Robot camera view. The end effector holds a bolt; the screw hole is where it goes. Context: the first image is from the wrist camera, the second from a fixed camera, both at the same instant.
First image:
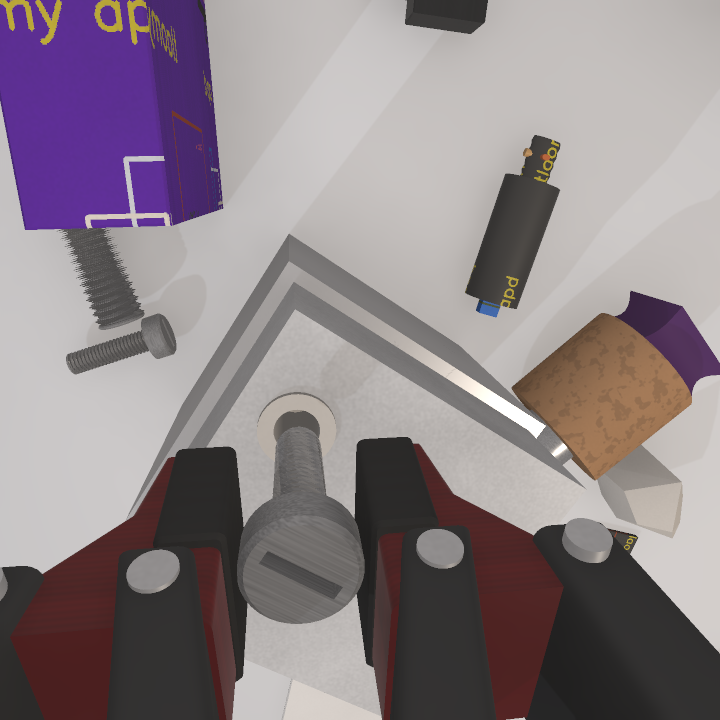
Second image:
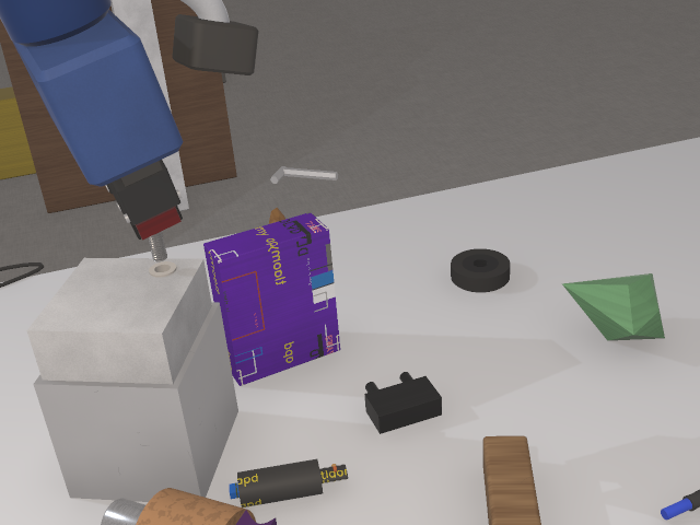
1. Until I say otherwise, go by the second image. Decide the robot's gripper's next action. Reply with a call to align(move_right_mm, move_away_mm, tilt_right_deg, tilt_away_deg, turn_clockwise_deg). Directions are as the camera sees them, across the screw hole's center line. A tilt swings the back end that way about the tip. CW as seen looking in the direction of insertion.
align(0.1, 0.2, 0, 0, 0)
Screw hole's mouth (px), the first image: (296, 431)
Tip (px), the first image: (298, 446)
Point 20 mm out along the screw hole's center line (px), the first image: (298, 484)
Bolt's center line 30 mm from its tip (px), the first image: (300, 549)
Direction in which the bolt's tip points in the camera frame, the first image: [-0.12, -0.29, 0.95]
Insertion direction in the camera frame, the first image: [-0.13, -0.29, 0.95]
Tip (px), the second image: (160, 258)
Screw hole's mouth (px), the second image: (162, 268)
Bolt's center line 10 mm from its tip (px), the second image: (156, 242)
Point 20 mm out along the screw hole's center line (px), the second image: (155, 235)
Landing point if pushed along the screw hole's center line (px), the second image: (162, 268)
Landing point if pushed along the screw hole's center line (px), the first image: (298, 431)
